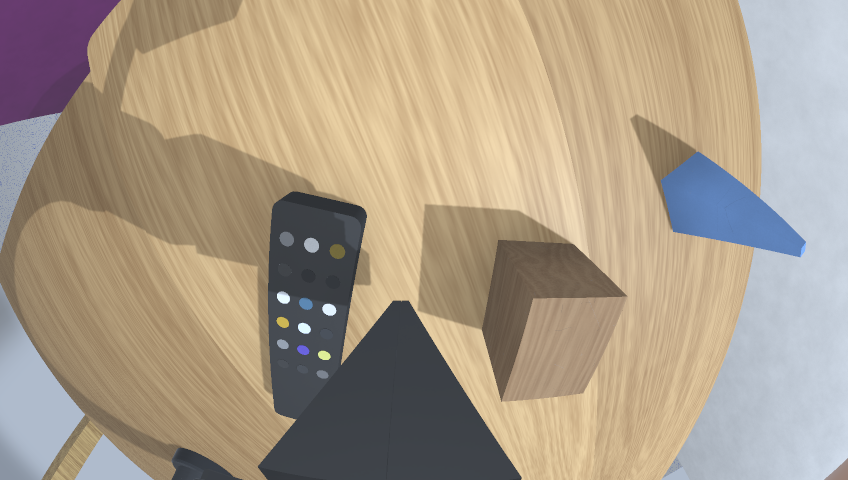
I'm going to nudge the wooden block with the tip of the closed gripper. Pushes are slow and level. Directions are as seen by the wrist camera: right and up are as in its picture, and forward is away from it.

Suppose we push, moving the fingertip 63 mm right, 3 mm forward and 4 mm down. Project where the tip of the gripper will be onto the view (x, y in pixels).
(538, 318)

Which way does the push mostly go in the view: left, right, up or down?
right

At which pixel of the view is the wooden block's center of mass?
(543, 317)

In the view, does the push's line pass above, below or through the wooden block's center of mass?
Through it

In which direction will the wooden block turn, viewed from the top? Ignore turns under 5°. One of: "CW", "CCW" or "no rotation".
no rotation
